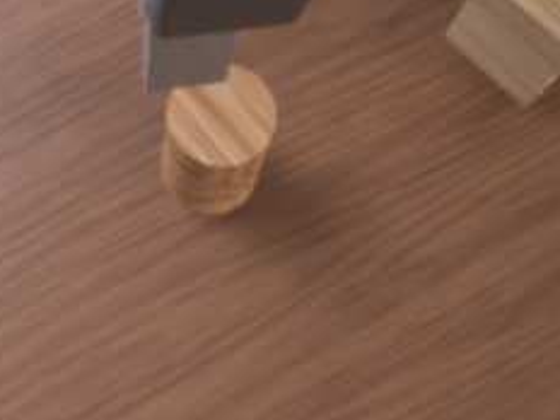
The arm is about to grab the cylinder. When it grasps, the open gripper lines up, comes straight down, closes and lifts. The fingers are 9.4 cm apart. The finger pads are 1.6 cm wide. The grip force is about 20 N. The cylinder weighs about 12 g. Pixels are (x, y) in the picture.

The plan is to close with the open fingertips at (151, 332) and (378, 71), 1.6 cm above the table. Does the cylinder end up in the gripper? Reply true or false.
false
